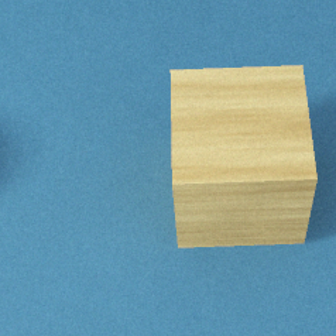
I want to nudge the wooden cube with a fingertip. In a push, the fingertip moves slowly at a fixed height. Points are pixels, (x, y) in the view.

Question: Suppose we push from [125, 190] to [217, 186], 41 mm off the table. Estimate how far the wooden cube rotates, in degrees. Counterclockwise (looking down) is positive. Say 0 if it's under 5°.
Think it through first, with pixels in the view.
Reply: In the view, it goes mostly right.
The center of mass is at [238, 158]. Projected to the push's height, it's at [239, 139].
The push's line passes below the center of mass.
Pushing right, below the center of mass, turns it counterclockwise.
Answer: 36
